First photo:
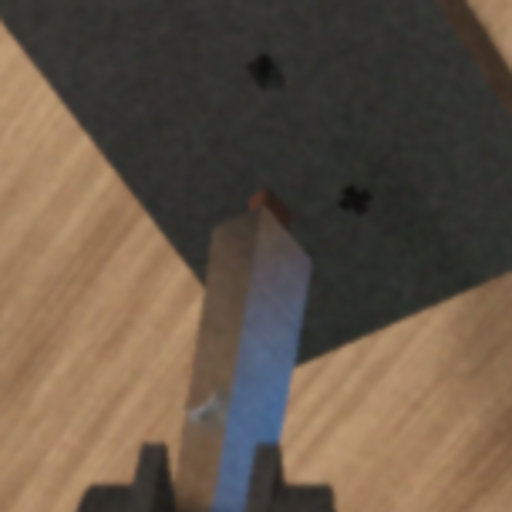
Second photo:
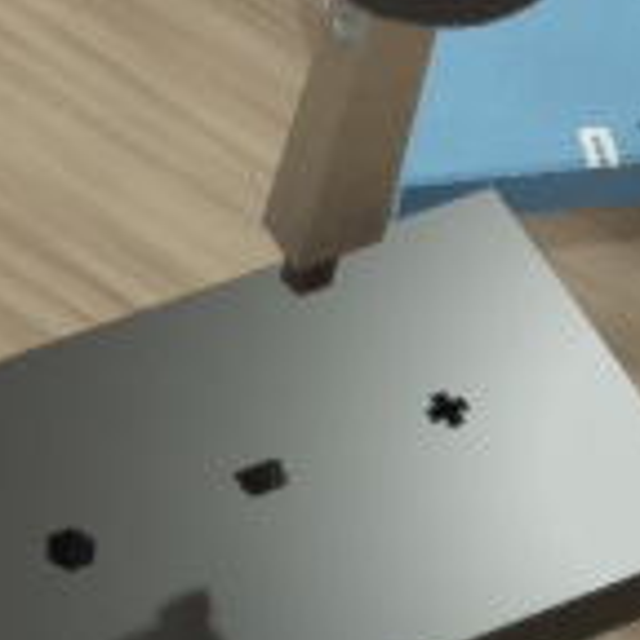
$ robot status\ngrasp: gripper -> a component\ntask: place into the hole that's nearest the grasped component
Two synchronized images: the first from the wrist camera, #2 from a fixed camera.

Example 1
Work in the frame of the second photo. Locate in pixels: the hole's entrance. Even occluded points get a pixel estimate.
(262, 478)
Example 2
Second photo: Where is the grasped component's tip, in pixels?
(307, 280)
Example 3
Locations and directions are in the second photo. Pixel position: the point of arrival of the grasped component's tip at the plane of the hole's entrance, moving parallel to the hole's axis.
(273, 444)
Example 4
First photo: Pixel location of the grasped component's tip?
(270, 204)
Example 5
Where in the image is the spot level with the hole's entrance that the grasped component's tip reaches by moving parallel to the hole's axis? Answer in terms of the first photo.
(300, 81)
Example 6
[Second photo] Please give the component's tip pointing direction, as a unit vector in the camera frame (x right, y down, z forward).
[-0.11, 0.62, 0.77]
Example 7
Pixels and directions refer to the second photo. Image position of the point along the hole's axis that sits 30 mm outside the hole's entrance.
(309, 251)
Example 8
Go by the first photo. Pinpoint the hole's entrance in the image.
(265, 73)
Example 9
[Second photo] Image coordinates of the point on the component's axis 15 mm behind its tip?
(344, 152)
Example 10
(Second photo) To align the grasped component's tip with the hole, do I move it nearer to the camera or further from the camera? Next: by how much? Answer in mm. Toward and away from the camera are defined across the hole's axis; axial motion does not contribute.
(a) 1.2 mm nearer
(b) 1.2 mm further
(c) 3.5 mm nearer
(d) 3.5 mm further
c
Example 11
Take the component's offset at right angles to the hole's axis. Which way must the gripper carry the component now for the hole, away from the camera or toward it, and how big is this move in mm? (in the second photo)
Toward the camera, 3.5 mm.
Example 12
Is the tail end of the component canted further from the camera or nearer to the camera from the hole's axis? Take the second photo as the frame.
further
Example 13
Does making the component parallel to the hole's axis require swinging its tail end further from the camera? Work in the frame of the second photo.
no
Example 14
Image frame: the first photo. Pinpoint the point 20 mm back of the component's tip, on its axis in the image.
(245, 352)
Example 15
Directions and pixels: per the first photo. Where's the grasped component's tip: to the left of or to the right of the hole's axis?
right
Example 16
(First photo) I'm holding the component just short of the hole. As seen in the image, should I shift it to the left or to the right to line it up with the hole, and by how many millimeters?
To the left, 3.5 mm
